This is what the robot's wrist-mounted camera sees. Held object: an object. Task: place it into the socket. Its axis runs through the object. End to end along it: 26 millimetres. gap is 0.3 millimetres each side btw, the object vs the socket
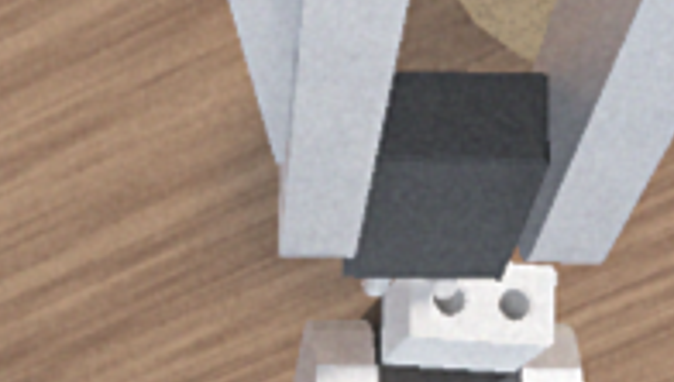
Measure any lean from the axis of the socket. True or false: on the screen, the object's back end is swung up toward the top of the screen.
True
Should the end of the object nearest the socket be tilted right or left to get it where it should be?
left
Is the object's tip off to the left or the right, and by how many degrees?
The right, 8.0°
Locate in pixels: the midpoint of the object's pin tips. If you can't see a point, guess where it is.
(409, 284)
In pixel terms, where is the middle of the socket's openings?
(482, 301)
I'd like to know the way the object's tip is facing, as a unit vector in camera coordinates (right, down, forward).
[0.01, 0.19, 0.98]
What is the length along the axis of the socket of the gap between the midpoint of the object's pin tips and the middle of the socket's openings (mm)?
2
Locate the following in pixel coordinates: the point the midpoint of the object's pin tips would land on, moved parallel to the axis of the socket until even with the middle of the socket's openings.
(403, 290)
